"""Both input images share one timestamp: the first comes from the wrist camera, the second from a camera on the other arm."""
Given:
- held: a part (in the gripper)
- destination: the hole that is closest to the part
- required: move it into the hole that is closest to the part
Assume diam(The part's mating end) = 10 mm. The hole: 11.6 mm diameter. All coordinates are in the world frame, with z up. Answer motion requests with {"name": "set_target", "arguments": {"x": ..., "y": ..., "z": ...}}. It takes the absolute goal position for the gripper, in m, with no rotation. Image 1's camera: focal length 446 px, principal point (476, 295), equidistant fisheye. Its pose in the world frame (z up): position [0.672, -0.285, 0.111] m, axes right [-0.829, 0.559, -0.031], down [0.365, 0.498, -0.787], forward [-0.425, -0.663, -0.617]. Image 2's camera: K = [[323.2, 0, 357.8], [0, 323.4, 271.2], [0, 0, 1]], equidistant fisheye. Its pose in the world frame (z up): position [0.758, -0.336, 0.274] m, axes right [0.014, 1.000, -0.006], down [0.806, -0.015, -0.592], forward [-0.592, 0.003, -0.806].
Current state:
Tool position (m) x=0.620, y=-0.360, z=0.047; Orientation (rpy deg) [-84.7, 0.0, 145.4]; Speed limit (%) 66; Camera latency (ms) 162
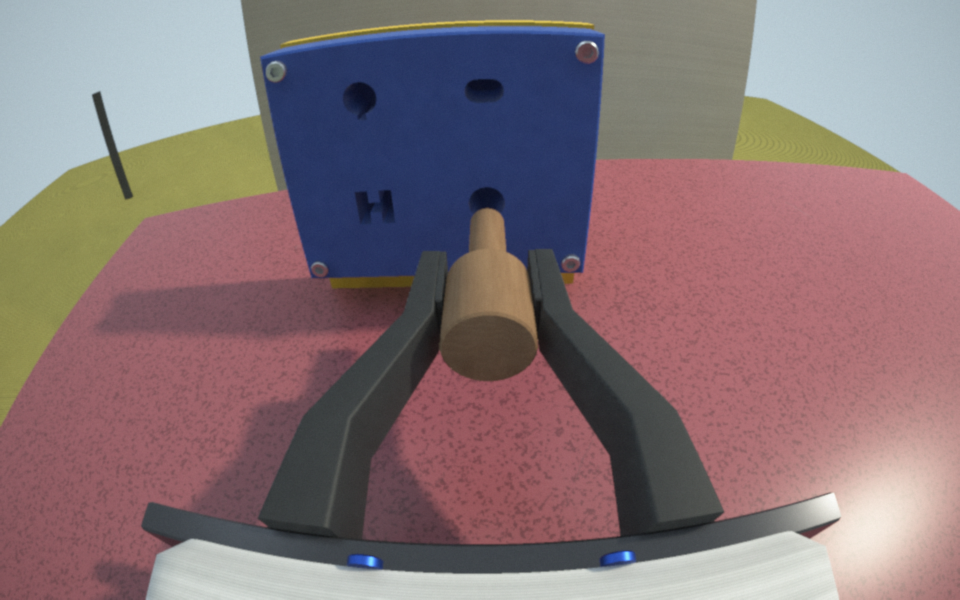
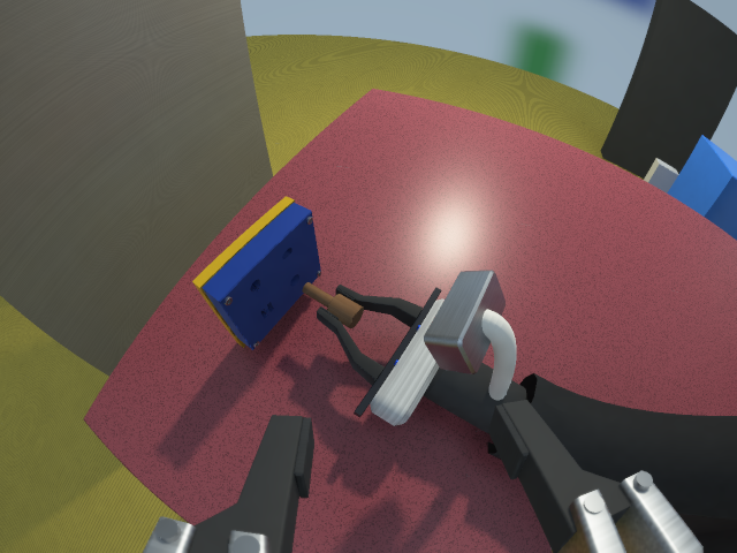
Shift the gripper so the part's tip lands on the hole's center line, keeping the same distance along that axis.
{"name": "set_target", "arguments": {"x": 0.620, "y": -0.360, "z": 0.047}}
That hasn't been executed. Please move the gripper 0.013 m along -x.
{"name": "set_target", "arguments": {"x": 0.607, "y": -0.360, "z": 0.047}}
